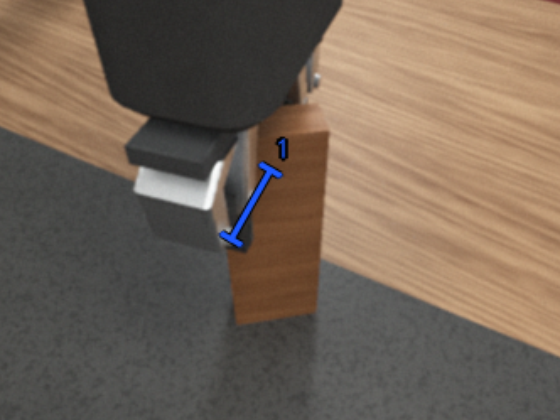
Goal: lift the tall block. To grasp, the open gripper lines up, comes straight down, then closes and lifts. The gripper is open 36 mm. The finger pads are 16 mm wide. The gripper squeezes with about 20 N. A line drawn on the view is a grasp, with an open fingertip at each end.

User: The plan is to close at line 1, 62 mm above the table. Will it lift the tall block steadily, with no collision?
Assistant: Yes.
